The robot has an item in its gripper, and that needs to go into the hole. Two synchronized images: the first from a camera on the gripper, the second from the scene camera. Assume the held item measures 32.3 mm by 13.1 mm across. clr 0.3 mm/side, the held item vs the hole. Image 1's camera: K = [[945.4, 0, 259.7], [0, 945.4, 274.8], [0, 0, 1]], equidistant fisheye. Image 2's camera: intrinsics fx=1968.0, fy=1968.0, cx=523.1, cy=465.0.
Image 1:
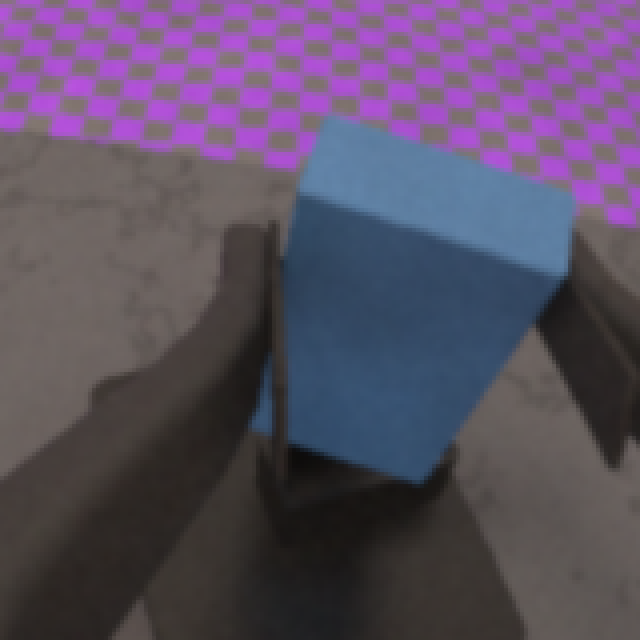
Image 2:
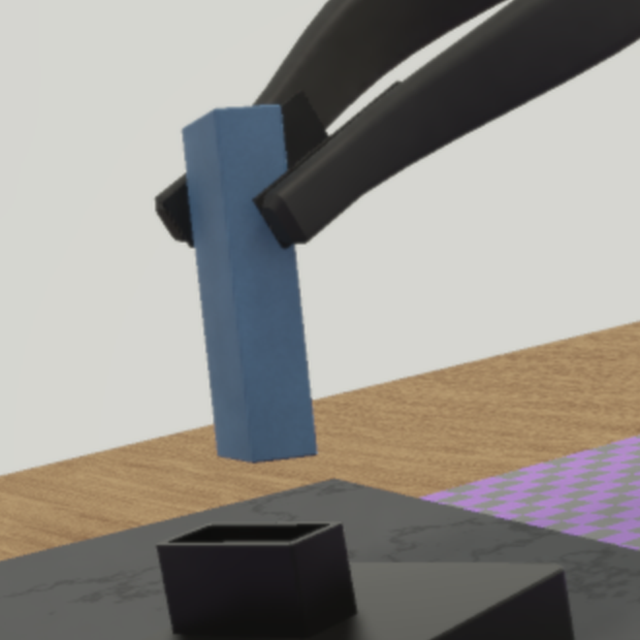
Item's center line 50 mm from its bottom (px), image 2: (238, 204)
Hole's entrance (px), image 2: (248, 533)
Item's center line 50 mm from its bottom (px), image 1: (410, 271)
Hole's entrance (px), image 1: (361, 445)
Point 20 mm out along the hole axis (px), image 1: (376, 391)

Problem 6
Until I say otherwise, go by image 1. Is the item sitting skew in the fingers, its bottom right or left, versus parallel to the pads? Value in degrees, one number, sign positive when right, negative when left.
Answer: -5
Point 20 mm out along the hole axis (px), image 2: (230, 436)

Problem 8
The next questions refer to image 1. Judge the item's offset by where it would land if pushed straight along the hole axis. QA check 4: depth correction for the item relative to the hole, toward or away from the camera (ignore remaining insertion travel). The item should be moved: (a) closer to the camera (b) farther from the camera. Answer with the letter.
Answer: b

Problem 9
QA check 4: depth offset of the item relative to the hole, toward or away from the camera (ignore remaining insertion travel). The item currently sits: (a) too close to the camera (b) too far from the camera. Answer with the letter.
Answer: a
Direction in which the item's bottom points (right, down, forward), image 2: [0.10, 0.99, 0.08]

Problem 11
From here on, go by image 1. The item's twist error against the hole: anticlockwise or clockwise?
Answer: The twist error is clockwise.

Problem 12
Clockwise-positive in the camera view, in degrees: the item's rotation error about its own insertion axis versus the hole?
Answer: 36°
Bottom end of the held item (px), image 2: (266, 456)
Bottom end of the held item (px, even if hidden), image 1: (344, 424)
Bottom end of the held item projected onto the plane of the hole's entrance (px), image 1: (334, 464)

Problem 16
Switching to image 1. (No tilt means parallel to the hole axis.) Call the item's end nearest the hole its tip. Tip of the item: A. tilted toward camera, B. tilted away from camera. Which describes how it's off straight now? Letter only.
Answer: B

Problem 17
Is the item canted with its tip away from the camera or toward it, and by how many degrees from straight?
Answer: Tip away from the camera, 5°

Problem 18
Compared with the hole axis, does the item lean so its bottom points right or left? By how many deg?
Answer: Left, 4°
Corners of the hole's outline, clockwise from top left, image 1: (268, 438), (423, 394), (451, 451), (292, 500)
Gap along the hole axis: 15.2 mm

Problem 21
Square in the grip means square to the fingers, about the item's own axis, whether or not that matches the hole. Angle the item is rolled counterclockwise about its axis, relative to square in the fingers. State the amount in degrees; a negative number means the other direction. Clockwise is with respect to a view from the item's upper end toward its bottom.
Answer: -18
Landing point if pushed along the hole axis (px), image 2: (279, 530)

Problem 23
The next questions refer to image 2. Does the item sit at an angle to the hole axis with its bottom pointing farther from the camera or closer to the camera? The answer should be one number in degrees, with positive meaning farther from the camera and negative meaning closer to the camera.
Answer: -6

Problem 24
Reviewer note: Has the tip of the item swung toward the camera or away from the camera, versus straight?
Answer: The tip has swung 6° toward the camera.

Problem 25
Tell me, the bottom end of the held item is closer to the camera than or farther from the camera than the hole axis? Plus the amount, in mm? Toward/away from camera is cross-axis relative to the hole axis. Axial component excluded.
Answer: Closer, 2.7 mm

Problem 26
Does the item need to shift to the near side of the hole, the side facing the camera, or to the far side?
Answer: far

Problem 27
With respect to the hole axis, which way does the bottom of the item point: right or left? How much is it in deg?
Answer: Left, 4°
